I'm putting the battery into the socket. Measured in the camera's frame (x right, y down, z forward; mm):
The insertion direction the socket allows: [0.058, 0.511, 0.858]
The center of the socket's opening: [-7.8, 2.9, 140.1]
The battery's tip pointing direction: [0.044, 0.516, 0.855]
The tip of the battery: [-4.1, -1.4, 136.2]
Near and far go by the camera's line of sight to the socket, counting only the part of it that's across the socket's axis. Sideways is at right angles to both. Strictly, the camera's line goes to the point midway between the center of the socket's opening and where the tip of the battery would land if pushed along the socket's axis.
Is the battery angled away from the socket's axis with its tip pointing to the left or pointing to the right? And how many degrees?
1° left
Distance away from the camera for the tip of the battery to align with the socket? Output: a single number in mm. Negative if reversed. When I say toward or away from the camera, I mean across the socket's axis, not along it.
-1.0
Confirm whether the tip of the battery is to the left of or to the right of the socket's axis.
Right
